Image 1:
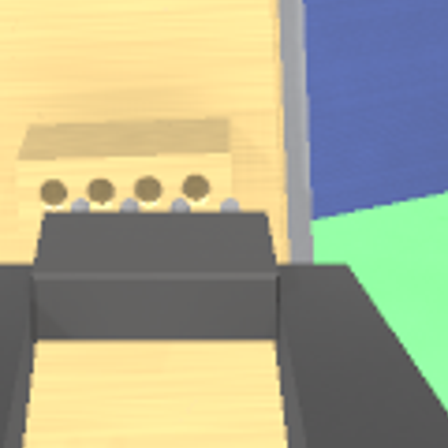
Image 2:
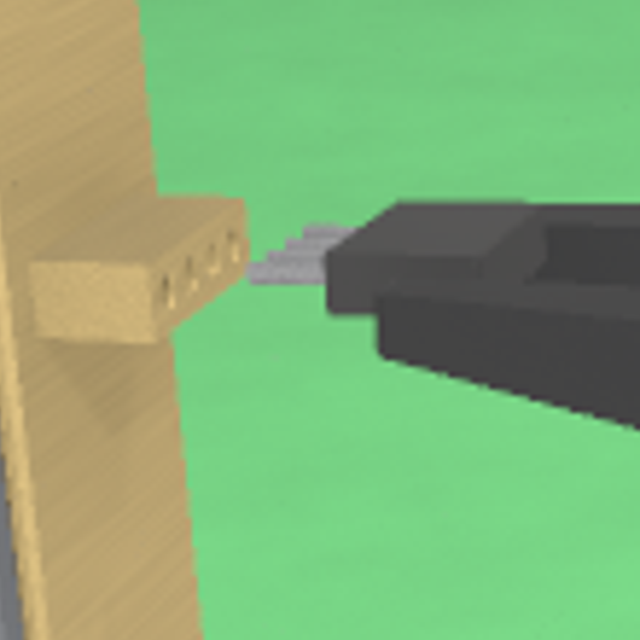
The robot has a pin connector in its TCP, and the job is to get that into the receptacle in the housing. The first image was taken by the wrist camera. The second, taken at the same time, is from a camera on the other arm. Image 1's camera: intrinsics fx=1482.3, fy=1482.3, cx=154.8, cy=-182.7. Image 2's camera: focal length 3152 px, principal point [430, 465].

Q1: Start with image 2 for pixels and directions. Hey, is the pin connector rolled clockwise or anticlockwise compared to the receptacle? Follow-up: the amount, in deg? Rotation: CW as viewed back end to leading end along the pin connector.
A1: Clockwise, 3 degrees
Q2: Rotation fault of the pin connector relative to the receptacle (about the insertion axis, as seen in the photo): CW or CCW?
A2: CW
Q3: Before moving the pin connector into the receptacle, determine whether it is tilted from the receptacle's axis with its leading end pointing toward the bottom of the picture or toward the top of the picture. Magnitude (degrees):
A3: Down, 1 degree
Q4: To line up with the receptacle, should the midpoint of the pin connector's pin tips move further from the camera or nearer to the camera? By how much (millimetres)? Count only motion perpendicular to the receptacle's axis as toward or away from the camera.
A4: Nearer, 3 mm
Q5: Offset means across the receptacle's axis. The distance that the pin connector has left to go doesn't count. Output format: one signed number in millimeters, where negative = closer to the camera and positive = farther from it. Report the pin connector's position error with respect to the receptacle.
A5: 3
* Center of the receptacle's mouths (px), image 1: [124, 191]
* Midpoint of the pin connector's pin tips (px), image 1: [155, 207]
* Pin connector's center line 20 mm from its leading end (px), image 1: [155, 290]
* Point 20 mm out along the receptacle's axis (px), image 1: [112, 268]
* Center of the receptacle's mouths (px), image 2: [201, 268]
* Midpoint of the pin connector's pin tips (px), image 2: [278, 253]
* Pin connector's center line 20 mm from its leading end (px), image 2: [476, 259]
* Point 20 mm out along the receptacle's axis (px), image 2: [394, 276]
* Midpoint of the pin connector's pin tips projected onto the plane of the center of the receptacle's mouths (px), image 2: [215, 250]
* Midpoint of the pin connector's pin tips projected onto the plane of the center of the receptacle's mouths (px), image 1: [157, 184]
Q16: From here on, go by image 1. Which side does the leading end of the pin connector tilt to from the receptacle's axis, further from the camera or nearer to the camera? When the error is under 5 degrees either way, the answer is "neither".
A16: neither
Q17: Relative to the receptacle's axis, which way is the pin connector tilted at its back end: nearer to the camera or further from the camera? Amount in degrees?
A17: 0 degrees
